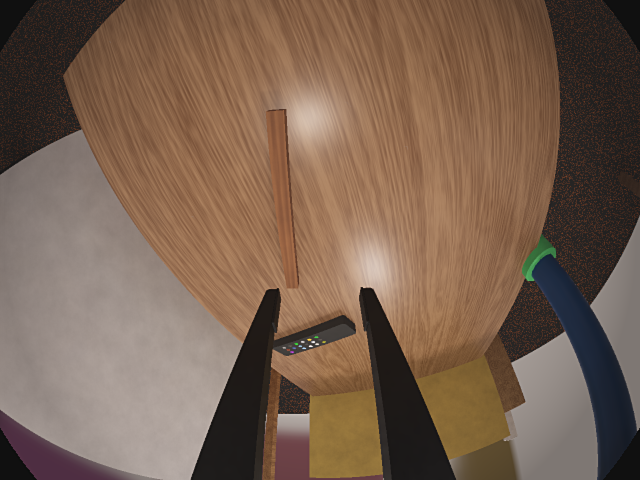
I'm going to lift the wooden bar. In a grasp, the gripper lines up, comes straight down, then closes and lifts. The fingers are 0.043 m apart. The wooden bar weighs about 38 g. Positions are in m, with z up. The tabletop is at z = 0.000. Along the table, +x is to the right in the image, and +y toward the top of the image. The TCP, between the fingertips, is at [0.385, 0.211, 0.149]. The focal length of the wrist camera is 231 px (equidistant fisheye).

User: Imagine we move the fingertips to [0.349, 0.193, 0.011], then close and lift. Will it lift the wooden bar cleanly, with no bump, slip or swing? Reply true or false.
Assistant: true

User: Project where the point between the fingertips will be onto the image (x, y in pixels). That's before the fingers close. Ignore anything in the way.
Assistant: [284, 203]

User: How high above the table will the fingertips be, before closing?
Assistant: 0.011 m

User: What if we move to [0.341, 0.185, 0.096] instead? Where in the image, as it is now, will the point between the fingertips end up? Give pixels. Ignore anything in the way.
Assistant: [263, 262]

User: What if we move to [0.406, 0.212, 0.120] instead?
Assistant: [351, 257]

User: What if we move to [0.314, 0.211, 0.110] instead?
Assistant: [217, 248]

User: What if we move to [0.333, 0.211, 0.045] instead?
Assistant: [261, 203]
